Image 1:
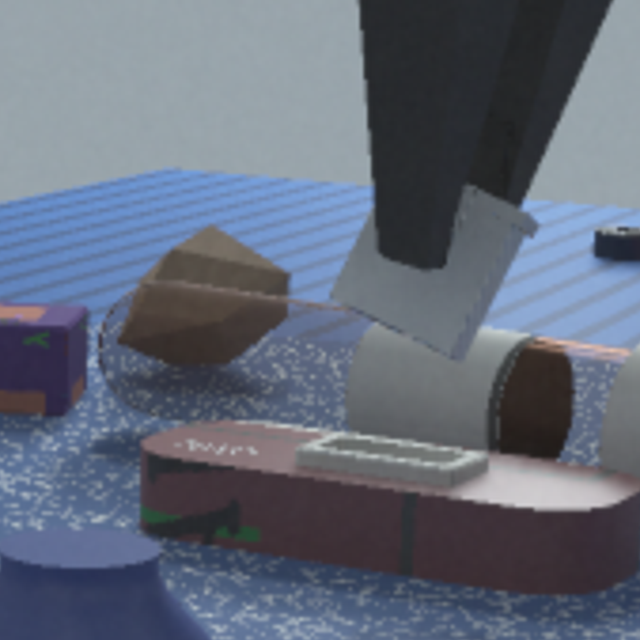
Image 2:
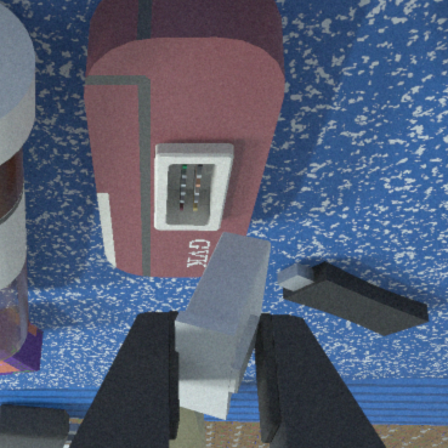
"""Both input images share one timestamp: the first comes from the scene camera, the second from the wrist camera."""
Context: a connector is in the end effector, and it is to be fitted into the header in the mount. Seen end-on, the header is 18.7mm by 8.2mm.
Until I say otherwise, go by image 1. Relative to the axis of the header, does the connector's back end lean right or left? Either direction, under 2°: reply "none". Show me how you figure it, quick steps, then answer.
Leading end at x=395, y=330
20 mm back along its center line: x=465, y=189
If it were straight, that would be at x=402, y=172
The difference has a component of 64.0 px right
At about 7.95 px/mm, that's 64.0 / 7.95 = 8.1 mm
Its back end leans asin(8.1 / 20) = 24° that way, so its leading end points left
Answer: right
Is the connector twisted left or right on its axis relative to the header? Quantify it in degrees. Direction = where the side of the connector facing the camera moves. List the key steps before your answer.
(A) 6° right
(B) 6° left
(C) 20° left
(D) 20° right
Across its leading end, its midline runs from x=334, y=301 to x=456, y=360
Matched to the header, that would run from x=336, y=302 to x=454, y=359
So it's rolled about 6° right
Answer: A
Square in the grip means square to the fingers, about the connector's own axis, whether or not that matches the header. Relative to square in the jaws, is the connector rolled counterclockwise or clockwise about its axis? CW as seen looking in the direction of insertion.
counterclockwise
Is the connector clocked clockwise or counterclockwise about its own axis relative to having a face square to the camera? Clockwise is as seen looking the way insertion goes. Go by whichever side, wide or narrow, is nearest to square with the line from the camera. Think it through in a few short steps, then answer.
Across its leading end, its midline runs from x=334, y=301 to x=456, y=360
Square to the camera, that would run from x=331, y=299 to x=458, y=362
So it's rolled about 17° clockwise
Answer: clockwise
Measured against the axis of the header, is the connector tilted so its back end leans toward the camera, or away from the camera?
away
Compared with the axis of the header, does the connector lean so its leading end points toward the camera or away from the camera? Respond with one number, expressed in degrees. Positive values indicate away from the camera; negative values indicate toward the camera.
-12
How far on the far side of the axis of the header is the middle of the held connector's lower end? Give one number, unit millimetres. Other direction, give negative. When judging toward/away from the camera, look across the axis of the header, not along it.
-8.8
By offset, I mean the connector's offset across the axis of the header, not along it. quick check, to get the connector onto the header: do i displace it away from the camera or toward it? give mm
away from the camera, 8.8 mm
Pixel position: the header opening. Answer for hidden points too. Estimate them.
x=392, y=450
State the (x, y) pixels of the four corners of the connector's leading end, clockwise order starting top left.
x=326, y=296, x=450, y=356, x=463, y=365, x=341, y=306
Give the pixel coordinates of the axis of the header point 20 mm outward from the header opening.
x=399, y=299
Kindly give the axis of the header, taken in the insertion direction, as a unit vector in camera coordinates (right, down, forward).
[-0.04, 0.97, 0.23]
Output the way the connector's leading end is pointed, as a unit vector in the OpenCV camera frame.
[-0.44, 0.90, 0.03]
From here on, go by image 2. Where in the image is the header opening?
x=190, y=197
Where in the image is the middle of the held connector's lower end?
x=242, y=278
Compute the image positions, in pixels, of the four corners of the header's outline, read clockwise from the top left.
x=168, y=163, x=219, y=163, x=209, y=225, x=165, y=225
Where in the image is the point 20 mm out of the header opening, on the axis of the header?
x=189, y=301
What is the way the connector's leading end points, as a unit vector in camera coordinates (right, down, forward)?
[0.40, -0.73, 0.56]
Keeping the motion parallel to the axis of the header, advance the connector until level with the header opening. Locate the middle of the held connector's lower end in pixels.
x=240, y=186
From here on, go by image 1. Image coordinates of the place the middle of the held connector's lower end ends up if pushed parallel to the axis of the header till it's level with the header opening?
x=389, y=464
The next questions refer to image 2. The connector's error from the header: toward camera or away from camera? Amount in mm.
Toward camera, 2.4 mm.
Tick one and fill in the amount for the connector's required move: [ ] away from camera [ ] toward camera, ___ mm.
Away from camera, 2.4 mm
